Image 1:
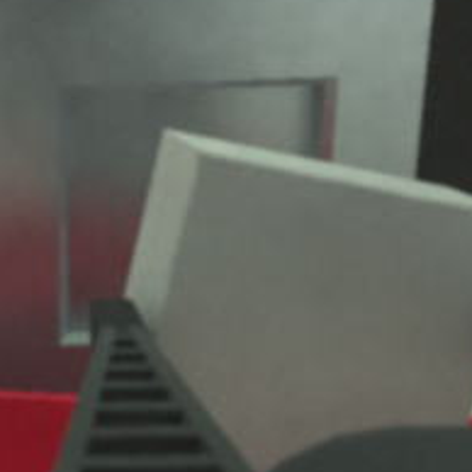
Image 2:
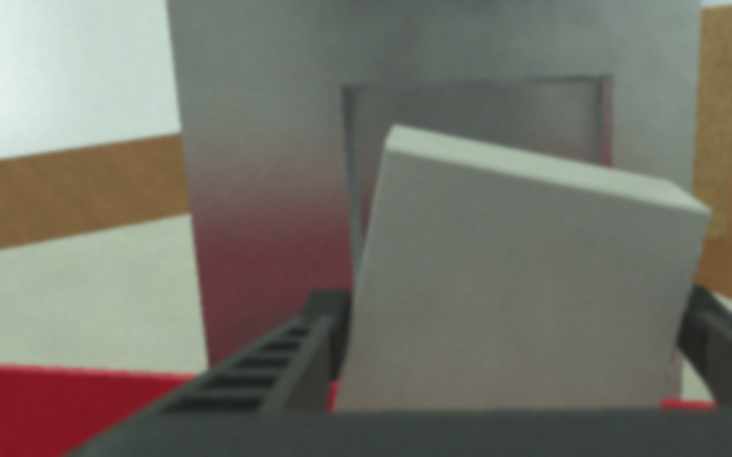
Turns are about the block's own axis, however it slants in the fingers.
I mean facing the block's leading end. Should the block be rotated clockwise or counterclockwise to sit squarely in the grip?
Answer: clockwise

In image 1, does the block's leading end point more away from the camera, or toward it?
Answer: away

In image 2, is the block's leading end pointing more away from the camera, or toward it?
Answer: away
